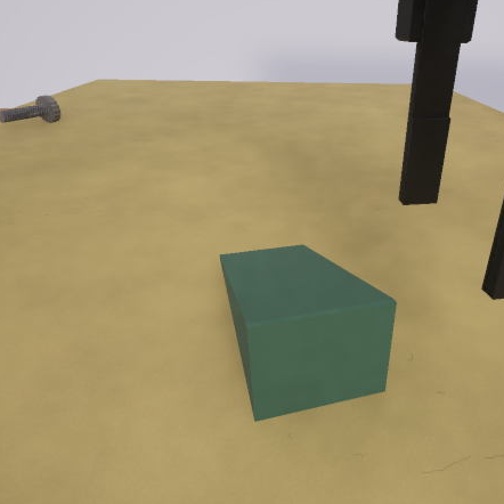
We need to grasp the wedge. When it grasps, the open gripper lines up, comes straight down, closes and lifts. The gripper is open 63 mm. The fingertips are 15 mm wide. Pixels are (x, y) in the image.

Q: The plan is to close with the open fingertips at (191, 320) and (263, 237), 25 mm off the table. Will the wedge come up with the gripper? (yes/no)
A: no
